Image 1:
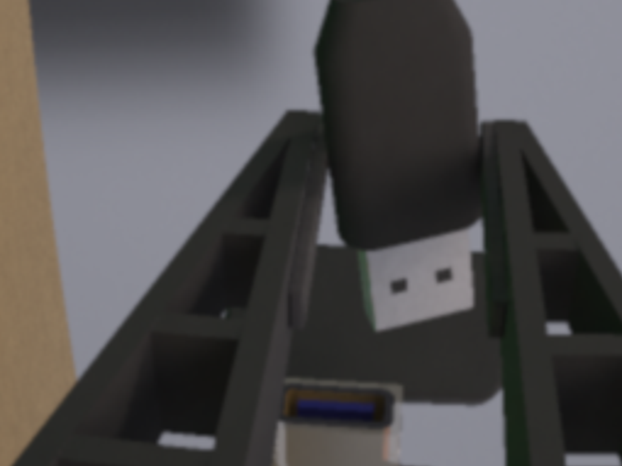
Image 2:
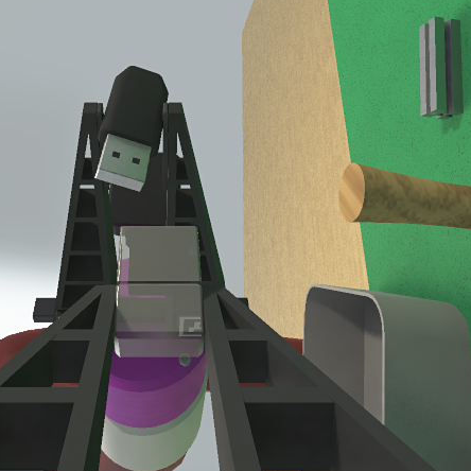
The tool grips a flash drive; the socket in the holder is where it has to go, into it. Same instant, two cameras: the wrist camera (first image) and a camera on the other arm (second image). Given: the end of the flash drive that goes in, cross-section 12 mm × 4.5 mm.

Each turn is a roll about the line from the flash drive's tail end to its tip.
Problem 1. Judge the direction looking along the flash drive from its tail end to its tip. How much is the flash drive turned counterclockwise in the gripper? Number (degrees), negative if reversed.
18

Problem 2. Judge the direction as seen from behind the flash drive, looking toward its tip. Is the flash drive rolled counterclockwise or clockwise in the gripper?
Counterclockwise
